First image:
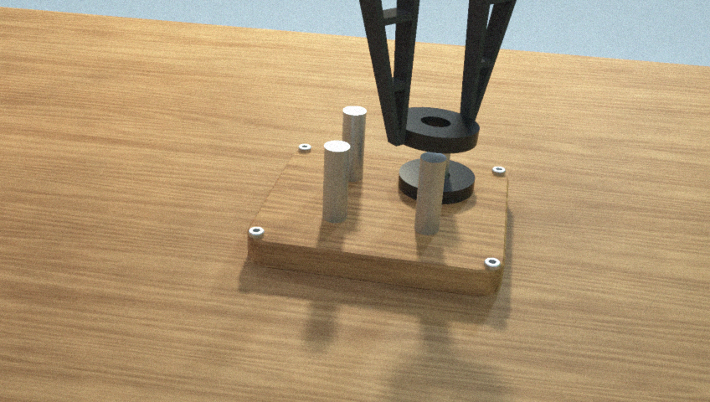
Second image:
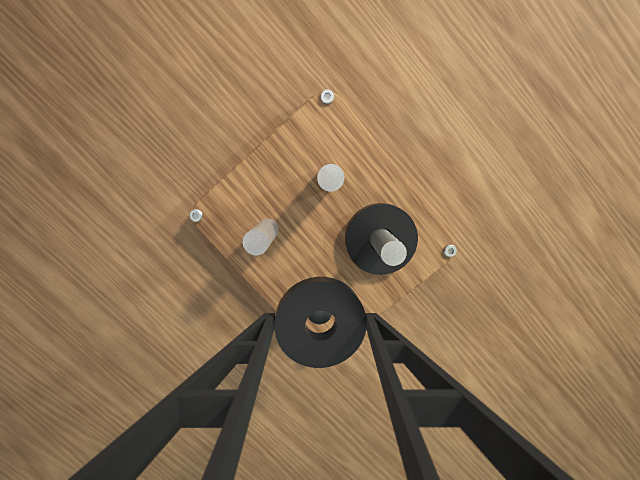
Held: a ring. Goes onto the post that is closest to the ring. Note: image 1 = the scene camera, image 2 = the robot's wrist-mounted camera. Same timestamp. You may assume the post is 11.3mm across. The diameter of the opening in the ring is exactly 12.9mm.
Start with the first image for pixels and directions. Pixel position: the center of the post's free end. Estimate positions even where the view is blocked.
(433, 157)
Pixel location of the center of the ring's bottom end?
(433, 137)
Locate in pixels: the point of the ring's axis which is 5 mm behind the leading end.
(435, 126)
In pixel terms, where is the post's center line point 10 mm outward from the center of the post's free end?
(435, 136)
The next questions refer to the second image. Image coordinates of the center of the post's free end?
(319, 312)
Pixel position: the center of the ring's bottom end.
(319, 318)
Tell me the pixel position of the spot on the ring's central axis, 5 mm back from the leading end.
(320, 323)
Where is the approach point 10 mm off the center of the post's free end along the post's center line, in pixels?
(319, 322)
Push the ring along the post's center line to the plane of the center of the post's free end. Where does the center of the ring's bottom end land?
(319, 310)
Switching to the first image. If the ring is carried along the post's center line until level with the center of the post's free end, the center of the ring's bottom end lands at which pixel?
(431, 156)
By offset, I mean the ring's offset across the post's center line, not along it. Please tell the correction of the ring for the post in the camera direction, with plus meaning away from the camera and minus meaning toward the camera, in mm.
-1.0 mm
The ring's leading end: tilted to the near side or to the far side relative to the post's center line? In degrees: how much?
4° to the near side
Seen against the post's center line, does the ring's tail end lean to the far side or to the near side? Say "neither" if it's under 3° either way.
far side
